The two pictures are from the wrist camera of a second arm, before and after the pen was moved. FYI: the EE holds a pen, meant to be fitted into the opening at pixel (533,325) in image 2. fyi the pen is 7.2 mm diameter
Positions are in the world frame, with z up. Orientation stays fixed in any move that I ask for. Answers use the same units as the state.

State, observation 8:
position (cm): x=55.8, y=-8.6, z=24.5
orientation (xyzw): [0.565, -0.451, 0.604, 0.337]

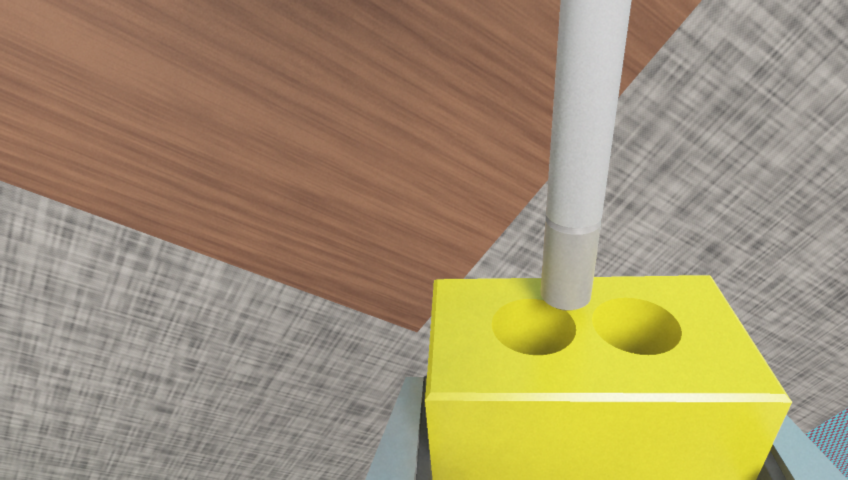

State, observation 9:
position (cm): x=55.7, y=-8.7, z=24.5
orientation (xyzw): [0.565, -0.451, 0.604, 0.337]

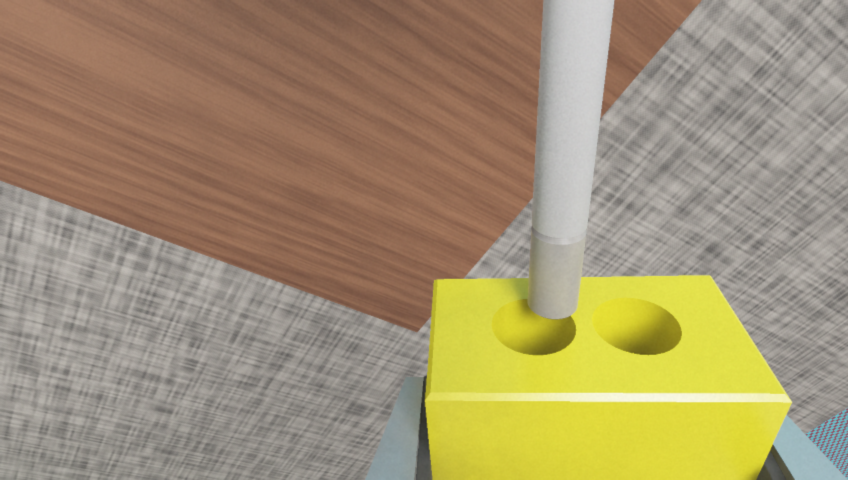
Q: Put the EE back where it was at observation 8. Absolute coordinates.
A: x=55.8, y=-8.6, z=24.5
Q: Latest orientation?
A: [0.565, -0.451, 0.604, 0.337]
